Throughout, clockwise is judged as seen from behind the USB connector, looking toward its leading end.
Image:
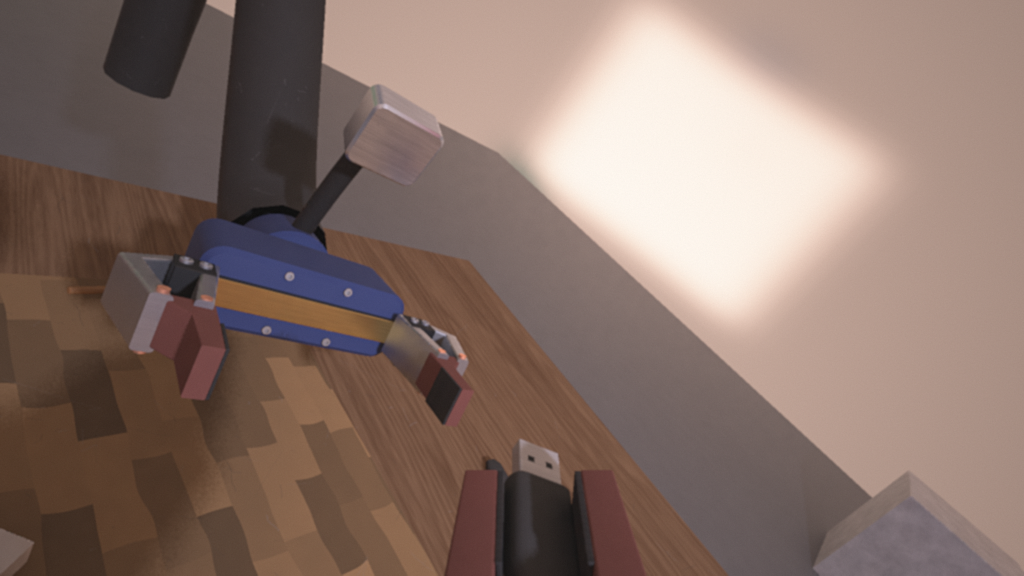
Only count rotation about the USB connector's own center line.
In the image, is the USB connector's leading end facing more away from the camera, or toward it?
Away
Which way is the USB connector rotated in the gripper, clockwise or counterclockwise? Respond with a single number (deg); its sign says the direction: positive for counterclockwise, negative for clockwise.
-27.9
